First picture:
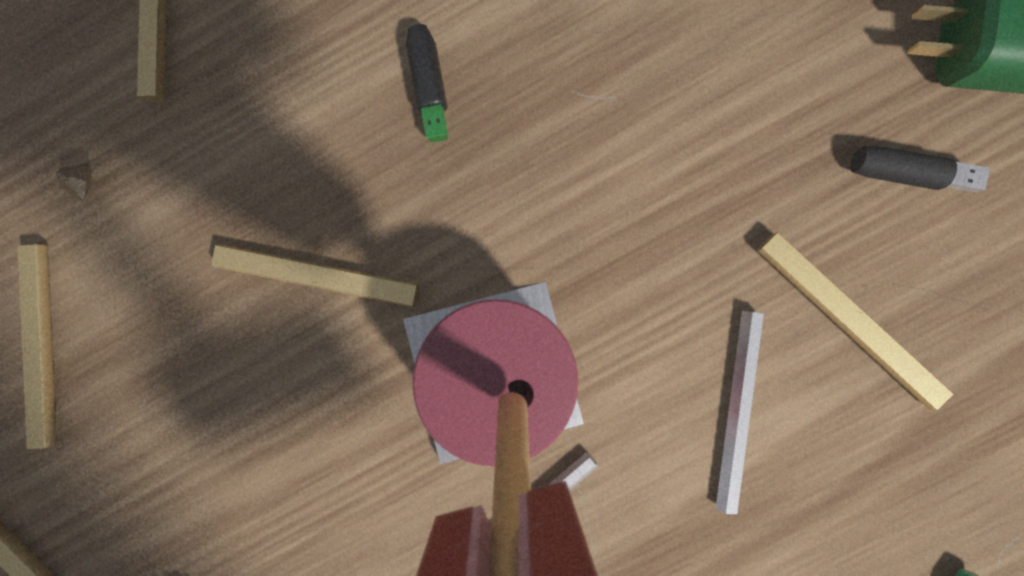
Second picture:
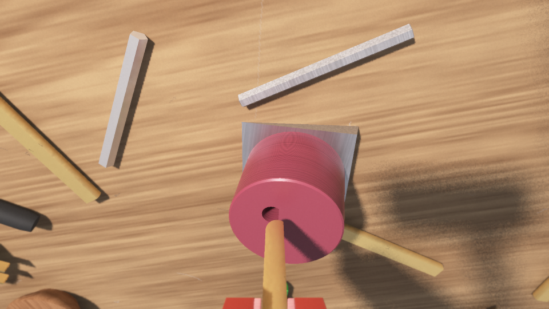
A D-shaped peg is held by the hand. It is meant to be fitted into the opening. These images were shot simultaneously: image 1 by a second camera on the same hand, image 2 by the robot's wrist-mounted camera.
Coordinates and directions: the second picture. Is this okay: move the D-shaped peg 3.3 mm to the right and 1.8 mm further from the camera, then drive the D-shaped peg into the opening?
No. That move goes the wrong way. Swing the D-shaped peg's rear end 6° to the left and 19° further from the camera, pivoting on its tip. Roll it 3° clockwise, as seen from its rear end. Shift the D-shaped peg 3.3 mm to the left and 1.8 mm further from the camera. Then guide it straight in.
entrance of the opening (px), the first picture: [518, 394]
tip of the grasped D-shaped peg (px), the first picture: [511, 406]
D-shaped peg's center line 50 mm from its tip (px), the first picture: [510, 521]
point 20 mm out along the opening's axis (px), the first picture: [523, 403]
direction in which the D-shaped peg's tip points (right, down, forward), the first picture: [0.00, -0.29, 0.96]
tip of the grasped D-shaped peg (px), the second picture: [276, 230]
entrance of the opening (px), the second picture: [272, 214]
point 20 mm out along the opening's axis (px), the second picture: [264, 248]
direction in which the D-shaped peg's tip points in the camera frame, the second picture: [0.00, -0.29, 0.96]
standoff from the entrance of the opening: 10.2 mm
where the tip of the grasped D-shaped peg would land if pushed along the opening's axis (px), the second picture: [280, 213]
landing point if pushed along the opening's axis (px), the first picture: [509, 402]
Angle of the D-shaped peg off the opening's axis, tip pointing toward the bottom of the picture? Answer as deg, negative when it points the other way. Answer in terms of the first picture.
-20
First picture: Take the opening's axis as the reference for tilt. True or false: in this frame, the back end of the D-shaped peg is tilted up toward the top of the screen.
False
